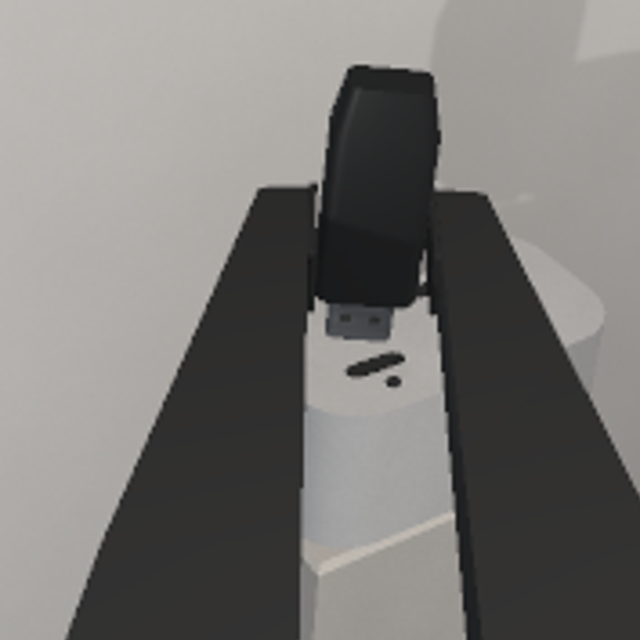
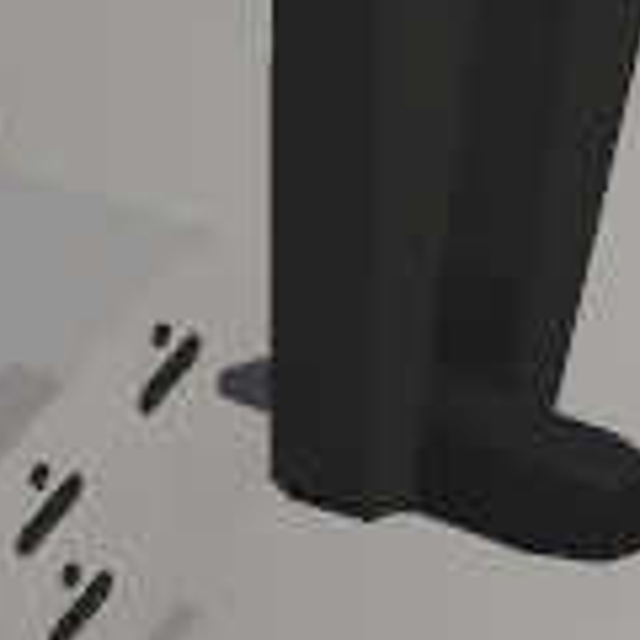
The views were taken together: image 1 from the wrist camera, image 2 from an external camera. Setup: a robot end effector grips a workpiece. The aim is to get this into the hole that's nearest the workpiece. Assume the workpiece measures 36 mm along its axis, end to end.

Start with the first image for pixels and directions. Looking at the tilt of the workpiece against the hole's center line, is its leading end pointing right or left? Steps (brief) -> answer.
Leading end at (357, 335)
30 mm back along its center line: (385, 126)
If it were straight, that would be at (375, 127)
The difference has a component of 9.3 px right
At about 8.59 px/mm, that's 9.3 / 8.59 = 1.1 mm
Its rear end leans asin(1.1 / 30) = 2° that way, so its leading end points left
Answer: left

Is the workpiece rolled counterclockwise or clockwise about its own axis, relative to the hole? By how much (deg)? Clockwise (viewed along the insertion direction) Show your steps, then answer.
Across its leading end, its midline runs from (324, 332) to (389, 337)
Matched to the hole, that would run from (329, 343) to (384, 327)
So it's rolled about 32° clockwise
Answer: clockwise, 32°

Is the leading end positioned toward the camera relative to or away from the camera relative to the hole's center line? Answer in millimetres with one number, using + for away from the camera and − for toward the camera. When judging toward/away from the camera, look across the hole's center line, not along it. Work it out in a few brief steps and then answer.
The first image: leading end at (357, 335), hole at (375, 364)
The second image: leading end at (247, 374), hole at (170, 373)
Let g be the gap along the axis, d the offset away from the first image's camera, and s the offset to the right in the first image
s ≈ -2.6 mm
In the first image it looks 3.5 mm out along the axis: 0.79 g + 0.61 d = 3.5
In the second image it looks -1.7 mm across the axis (down is positive): 0.97 d + 0.26 s = -1.7
Solving: g = 5.2 mm, d = -1.1 mm
Answer: -1.1

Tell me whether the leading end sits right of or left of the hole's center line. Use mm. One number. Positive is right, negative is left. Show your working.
Leading end at (357, 335), hole at (375, 364)
Gap along the axis ≈ 5.2 mm
Pushed straight in, it lands at (354, 368)
Its miss has a component of 20.4 px left
Scale that way ≈ 7.82 px/mm
Offset = 20.4 / 7.82 = 2.6 mm
Answer: -2.6

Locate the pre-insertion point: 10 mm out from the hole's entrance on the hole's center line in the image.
(381, 301)

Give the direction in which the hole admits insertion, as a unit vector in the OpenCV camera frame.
[-0.09, 0.86, 0.51]

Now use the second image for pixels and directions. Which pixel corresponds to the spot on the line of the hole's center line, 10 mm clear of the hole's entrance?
(277, 408)

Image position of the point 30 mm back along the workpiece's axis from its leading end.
(568, 491)

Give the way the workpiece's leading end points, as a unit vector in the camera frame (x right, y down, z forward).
[-0.86, -0.32, 0.40]

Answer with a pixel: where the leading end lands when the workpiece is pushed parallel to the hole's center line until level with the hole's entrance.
(191, 356)
